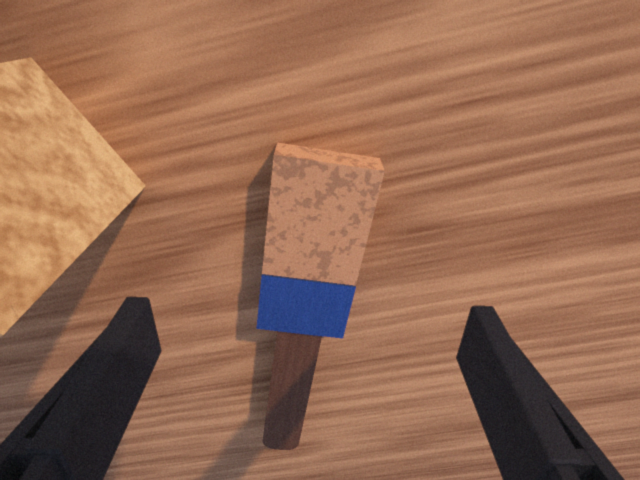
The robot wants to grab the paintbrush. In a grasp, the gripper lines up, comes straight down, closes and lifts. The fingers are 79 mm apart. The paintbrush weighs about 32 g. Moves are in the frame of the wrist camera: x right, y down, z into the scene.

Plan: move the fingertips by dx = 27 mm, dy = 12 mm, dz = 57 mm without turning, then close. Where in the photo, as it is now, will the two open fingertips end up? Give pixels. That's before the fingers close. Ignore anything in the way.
[283, 323] and [479, 328]

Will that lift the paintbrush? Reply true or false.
false

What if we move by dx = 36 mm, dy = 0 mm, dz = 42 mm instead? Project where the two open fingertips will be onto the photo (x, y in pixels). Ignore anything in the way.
[302, 299] and [517, 305]

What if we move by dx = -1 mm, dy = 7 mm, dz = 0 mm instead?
[152, 353] and [458, 360]
